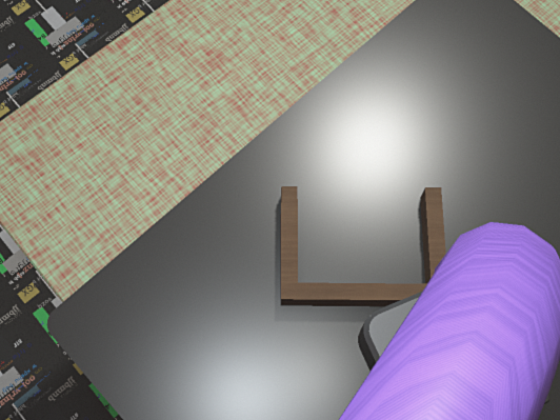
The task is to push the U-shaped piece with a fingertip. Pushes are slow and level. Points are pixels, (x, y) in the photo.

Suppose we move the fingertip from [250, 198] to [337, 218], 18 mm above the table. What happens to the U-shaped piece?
It slides, and turns clockwise by about 15° (seen from above).
